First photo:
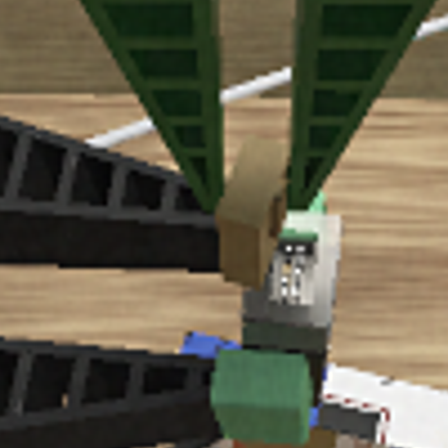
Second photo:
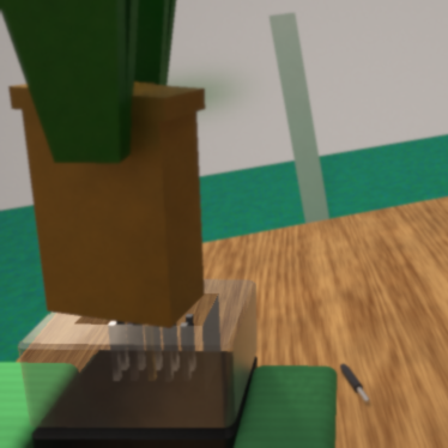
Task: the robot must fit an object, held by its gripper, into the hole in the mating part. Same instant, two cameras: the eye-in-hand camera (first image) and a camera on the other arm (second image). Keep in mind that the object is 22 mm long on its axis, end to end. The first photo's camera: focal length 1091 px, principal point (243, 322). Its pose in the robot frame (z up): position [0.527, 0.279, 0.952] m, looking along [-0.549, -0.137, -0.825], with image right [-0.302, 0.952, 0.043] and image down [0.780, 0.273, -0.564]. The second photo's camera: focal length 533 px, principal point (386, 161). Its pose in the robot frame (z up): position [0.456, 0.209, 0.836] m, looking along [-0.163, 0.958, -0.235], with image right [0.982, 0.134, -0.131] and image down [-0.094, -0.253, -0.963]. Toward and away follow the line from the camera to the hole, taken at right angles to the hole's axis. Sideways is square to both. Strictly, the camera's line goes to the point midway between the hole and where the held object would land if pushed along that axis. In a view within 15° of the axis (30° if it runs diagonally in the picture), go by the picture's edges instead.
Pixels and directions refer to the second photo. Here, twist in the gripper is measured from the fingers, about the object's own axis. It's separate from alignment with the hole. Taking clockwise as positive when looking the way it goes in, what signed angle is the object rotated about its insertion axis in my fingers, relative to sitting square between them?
18°
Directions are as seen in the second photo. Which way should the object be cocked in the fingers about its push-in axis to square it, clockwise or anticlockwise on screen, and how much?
anticlockwise, 18°
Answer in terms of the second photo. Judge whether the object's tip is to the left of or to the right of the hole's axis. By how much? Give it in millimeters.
Left, 2 mm
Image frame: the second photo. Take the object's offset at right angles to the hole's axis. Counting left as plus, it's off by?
2 mm
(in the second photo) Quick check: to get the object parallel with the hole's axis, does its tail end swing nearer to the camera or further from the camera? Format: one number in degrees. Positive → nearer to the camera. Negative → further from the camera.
0
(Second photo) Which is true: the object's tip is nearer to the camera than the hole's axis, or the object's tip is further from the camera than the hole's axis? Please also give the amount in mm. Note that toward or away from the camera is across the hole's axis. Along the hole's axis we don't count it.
Nearer, 6 mm
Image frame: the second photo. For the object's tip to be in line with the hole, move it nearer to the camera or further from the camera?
Further
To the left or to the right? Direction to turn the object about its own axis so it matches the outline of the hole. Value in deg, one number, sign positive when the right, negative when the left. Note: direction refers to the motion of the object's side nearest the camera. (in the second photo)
11
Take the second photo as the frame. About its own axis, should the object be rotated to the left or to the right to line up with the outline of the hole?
Right
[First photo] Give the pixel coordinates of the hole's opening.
(292, 265)
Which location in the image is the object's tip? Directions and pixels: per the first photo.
(253, 252)
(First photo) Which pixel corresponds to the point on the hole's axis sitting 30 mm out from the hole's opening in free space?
(298, 166)
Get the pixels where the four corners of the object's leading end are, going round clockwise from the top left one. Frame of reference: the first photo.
(247, 213), (284, 224), (259, 292), (221, 280)
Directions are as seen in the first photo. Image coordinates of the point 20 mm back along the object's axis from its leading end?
(253, 187)
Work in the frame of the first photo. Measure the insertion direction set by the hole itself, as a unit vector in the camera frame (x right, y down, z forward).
[0.01, 0.41, 0.91]
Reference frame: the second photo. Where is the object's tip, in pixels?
(129, 304)
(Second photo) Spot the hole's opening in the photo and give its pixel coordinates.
(150, 307)
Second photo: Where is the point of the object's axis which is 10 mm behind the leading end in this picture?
(121, 212)
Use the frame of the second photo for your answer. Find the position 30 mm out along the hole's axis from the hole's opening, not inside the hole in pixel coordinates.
(130, 42)
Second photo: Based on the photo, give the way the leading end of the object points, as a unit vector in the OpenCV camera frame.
[-0.05, 0.97, 0.26]
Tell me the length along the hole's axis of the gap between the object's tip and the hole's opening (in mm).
4 mm
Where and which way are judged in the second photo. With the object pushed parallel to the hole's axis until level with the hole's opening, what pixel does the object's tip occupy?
(132, 340)
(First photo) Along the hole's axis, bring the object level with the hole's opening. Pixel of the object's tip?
(253, 264)
